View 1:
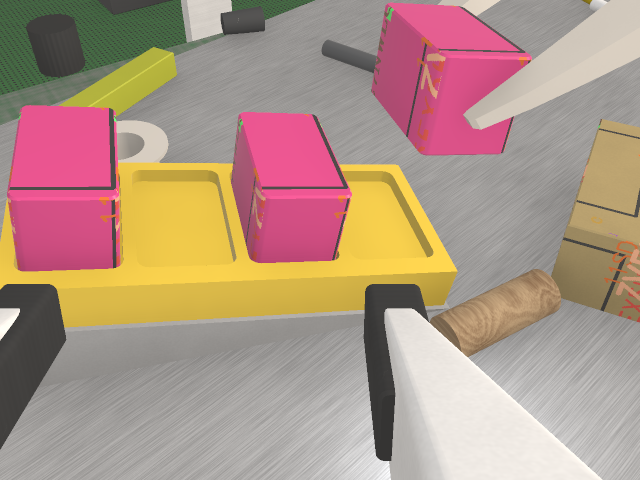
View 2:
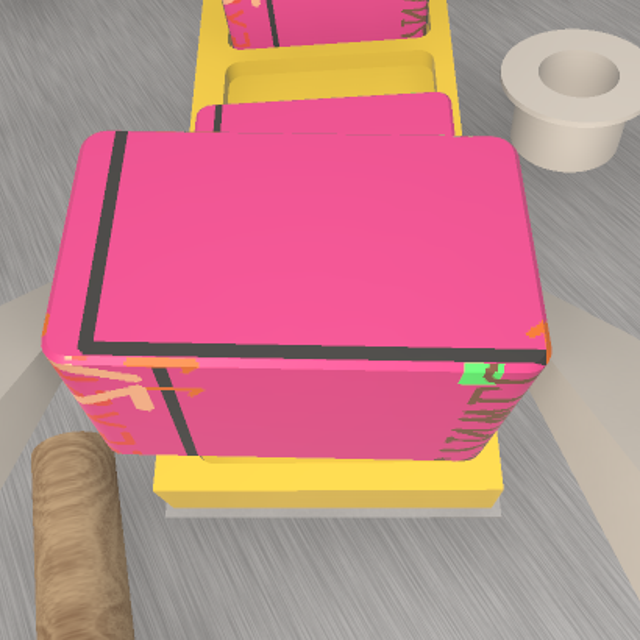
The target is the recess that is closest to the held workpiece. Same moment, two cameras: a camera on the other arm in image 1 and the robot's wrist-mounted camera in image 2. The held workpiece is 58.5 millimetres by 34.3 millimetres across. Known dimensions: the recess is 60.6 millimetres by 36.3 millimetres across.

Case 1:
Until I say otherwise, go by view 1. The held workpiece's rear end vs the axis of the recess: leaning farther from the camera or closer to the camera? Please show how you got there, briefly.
If it were straight, the held workpiece would be seen about 63° from end-on
It's seen about 67° from end-on
Its rear end leans 67 - 63 = 4° farther from the camera, so its leading end points closer to the camera
Answer: farther
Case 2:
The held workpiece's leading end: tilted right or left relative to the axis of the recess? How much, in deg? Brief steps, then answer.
Leading end at (432, 120)
30 mm back along its center line: (450, 45)
If it were straight, that would be at (456, 49)
The difference has a component of 6.5 px left
At about 2.76 px/mm, that's 6.5 / 2.76 = 2.4 mm
Its rear end leans asin(2.4 / 30) = 5° that way, so its leading end points right
Answer: 5° right
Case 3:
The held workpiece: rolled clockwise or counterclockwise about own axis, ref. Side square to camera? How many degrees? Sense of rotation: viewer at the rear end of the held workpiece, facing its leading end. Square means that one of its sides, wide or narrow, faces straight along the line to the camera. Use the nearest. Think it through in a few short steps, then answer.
Across its leading end, its midline runs from (394, 120) to (470, 120)
Square to the camera, that would run from (391, 112) to (474, 129)
So it's rolled about 28° counterclockwise
Answer: 28° counterclockwise
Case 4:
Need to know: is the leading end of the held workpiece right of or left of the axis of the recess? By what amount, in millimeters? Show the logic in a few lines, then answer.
Leading end at (432, 120), recess at (373, 211)
Gap along the axis ≈ 47.8 mm
Pushed straight in, it lands at (402, 215)
Its miss has a component of 28.7 px right
Scale that way ≈ 2.31 px/mm
Offset = 28.7 / 2.31 = 12.4 mm
Answer: 12.4 mm right
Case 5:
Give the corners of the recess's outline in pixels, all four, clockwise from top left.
(317, 170), (390, 171), (436, 256), (353, 259)
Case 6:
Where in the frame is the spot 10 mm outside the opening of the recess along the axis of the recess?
(378, 193)
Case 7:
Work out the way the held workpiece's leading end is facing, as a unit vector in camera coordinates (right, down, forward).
[-0.12, 0.82, 0.56]
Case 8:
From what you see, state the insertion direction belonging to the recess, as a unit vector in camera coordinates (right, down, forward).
[-0.17, 0.76, 0.63]
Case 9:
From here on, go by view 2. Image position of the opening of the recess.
(331, 382)
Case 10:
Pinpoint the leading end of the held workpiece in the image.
(295, 356)
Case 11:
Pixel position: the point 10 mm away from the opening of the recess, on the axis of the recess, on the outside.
(328, 367)
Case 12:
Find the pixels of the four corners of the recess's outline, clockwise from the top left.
(206, 314), (458, 306), (474, 461), (194, 464)
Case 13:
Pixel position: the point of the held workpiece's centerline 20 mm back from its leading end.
(296, 299)
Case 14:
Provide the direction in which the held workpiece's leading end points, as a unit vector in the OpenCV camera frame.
[0.00, 0.51, 0.86]
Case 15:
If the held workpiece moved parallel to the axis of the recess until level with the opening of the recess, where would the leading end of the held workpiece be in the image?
(316, 436)
